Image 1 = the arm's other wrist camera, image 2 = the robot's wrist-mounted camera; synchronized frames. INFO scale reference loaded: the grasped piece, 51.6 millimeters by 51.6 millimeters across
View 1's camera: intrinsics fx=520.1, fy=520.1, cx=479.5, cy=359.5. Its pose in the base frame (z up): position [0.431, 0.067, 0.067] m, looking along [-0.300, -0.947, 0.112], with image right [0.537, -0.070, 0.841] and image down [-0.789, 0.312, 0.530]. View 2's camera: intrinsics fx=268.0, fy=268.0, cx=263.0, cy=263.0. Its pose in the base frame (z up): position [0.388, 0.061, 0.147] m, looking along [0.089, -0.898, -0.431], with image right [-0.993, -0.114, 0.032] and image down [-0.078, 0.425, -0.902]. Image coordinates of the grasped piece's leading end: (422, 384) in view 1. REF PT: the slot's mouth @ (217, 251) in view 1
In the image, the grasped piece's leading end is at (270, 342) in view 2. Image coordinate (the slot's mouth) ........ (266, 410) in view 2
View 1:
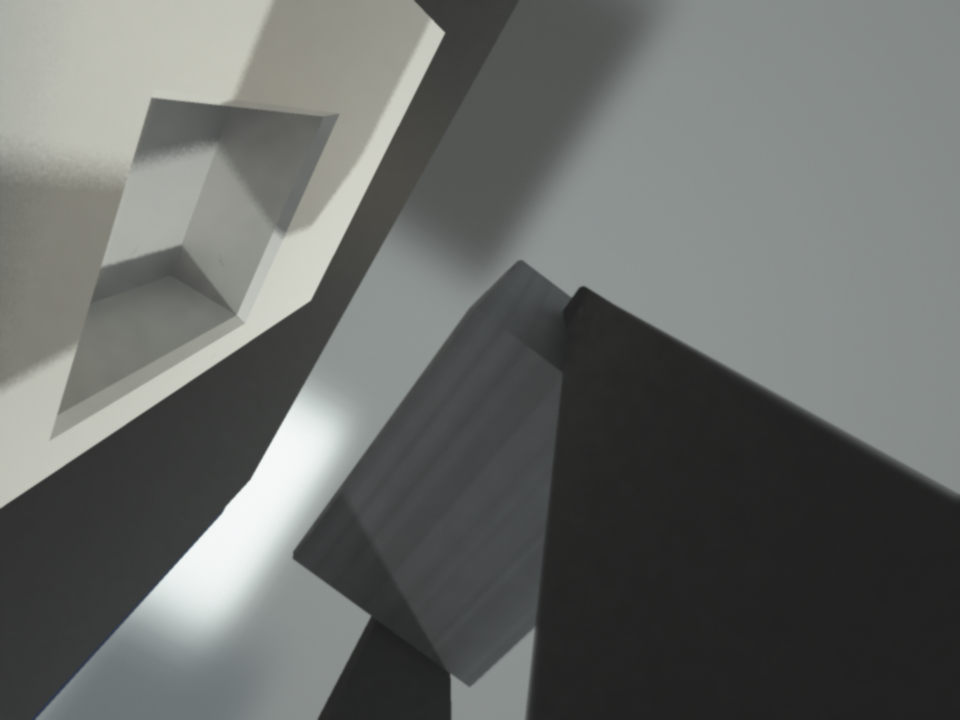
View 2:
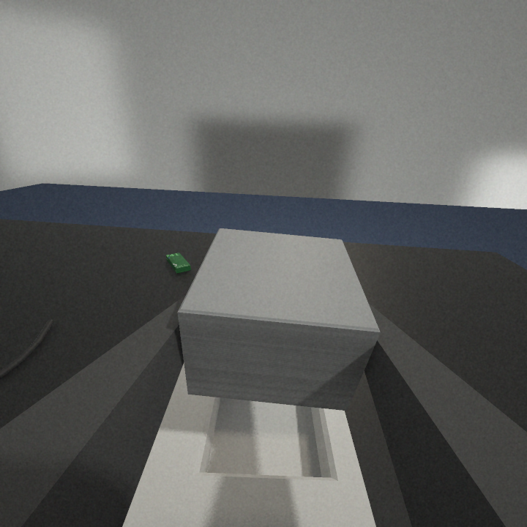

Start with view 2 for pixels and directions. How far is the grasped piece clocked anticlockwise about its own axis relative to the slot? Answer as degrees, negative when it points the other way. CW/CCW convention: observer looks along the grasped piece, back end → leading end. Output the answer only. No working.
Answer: -2
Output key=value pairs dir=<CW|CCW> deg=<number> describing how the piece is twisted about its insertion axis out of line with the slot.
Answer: dir=CW deg=2
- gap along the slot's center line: 44.5 mm
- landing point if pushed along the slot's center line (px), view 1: (210, 254)
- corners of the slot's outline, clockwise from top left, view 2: (220, 366), (312, 369), (331, 474), (198, 469)
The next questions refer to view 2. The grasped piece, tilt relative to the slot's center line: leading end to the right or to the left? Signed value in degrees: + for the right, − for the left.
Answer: -3
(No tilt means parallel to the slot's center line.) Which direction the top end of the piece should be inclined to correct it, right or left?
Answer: It should be inclined to the left.
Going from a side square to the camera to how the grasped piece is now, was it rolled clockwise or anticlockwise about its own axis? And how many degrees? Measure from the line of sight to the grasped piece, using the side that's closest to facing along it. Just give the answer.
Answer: anticlockwise, 3°
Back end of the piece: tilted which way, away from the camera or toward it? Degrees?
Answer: Toward the camera, 6°
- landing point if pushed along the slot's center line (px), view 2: (266, 414)
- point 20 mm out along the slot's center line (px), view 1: (313, 310)
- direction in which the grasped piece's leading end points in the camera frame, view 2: [-0.07, 0.85, 0.53]
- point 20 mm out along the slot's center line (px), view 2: (267, 381)
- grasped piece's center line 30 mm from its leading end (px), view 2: (277, 282)
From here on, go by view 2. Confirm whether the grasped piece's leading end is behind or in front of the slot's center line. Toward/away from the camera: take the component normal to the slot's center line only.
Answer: in front
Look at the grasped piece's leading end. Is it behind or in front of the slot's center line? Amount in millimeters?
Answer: in front, 2.0 mm
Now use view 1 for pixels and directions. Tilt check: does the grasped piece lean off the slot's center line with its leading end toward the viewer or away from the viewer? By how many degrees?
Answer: away, 4°
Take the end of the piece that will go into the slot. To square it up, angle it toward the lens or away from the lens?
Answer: Toward the lens
